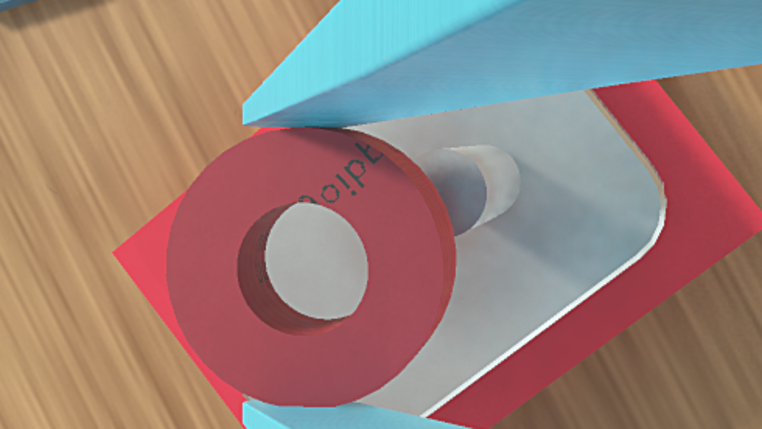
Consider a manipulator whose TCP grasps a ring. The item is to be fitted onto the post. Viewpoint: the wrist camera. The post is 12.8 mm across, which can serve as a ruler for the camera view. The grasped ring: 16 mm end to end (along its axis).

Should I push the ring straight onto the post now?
No. Tilt the ring's rear end 2° left, pivoting on its leading end. Shift the ring 14.7 mm right and 8.6 mm up in the image. Then guide it straight on.

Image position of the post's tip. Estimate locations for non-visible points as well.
x=442, y=193

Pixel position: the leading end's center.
x=325, y=257

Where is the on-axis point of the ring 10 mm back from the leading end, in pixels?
x=311, y=264

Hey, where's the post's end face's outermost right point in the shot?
x=486, y=194

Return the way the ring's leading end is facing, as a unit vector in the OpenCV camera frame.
[0.22, -0.08, 0.97]

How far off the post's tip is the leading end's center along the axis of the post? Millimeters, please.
Unclear from nearly end-on: roughly 2 to 24 mm. A side view would help.

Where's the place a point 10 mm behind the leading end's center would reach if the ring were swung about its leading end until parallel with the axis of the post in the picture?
x=308, y=264

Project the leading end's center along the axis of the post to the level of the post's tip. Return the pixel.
x=341, y=251

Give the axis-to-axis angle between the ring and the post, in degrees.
2°
